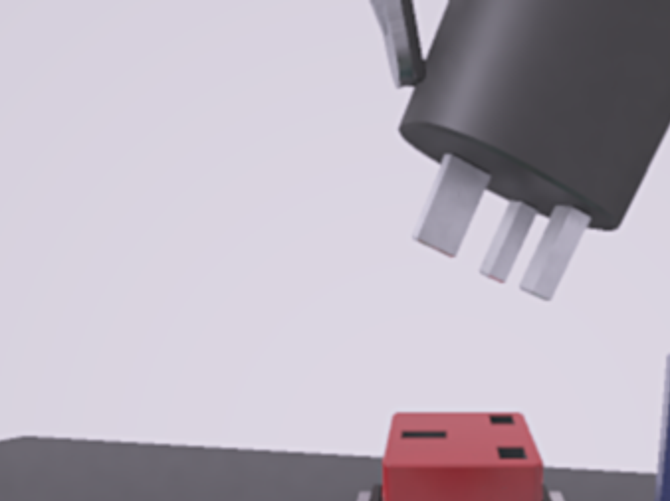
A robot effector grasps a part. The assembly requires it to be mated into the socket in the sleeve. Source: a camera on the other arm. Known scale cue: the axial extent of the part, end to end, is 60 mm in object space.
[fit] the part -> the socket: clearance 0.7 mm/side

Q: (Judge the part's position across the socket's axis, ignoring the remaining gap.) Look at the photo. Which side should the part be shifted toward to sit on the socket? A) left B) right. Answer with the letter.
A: A
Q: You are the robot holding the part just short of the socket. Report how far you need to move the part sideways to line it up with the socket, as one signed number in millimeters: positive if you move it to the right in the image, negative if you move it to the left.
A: -1.0 mm
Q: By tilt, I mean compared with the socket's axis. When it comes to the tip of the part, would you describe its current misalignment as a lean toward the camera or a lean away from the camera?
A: Toward
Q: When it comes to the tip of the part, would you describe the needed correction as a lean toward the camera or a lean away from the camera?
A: Away
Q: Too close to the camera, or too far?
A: Too close.
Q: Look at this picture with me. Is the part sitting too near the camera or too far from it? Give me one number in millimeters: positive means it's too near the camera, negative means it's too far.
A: +2.8 mm
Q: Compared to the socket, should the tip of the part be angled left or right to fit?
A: Right.
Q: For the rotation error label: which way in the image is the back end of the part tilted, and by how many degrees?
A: Right, 24°
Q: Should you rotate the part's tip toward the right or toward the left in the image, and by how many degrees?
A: Toward the right, 24°
